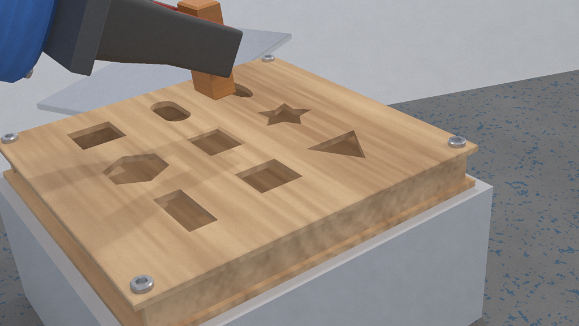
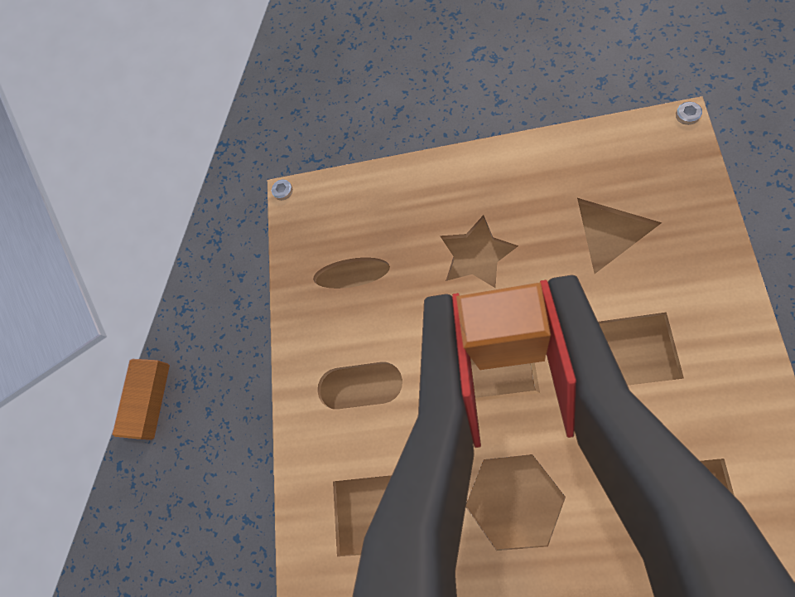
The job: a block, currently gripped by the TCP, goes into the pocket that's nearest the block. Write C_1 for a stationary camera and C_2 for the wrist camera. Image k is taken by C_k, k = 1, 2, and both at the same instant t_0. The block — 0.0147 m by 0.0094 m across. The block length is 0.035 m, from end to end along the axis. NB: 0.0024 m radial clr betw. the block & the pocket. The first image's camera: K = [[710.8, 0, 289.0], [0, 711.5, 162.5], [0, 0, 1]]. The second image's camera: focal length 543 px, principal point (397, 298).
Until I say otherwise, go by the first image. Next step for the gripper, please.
Tilt the block's rear end 3.9° to the right, pivoting on its leading end. Move the block 3 mm to the left and 3 mm further from the camera. Then slide it straight in.

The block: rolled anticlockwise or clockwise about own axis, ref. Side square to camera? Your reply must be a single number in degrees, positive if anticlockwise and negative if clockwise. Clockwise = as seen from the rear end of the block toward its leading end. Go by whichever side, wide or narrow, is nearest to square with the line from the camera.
26.6
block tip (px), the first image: (215, 92)
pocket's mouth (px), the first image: (214, 140)
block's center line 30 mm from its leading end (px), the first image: (200, 15)
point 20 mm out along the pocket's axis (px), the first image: (208, 93)
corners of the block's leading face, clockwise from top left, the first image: (198, 91), (215, 85), (233, 93), (215, 100)
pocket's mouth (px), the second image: (494, 368)
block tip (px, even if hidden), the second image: (508, 346)
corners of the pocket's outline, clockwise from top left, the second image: (454, 347), (526, 337), (535, 389), (461, 399)
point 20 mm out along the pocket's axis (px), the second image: (492, 353)
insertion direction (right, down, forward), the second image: [0.19, 0.30, 0.94]
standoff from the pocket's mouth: 21 mm
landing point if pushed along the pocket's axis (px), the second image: (508, 362)
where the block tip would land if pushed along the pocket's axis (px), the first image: (221, 142)

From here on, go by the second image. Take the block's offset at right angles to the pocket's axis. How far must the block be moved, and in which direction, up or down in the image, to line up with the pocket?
1 mm down

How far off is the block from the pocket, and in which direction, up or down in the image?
1 mm up
